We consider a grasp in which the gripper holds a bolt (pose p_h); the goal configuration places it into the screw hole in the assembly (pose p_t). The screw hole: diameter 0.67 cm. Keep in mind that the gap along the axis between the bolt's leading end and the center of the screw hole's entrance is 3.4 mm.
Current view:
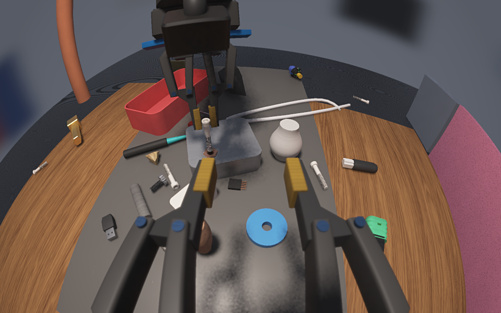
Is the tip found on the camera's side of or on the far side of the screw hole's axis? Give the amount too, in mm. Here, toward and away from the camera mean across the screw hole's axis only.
far side, 0.1 mm
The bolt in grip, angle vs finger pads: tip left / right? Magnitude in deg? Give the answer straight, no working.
0°
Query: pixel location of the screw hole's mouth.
(210, 152)
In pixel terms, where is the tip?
(210, 149)
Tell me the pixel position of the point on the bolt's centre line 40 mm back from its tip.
(205, 121)
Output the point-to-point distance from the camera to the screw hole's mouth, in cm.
22.6 cm
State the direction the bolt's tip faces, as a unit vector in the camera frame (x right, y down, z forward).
[-0.03, 0.70, 0.72]
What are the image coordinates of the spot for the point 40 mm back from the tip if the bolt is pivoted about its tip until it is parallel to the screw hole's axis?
(205, 121)
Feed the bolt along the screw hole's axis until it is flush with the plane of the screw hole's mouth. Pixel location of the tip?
(210, 152)
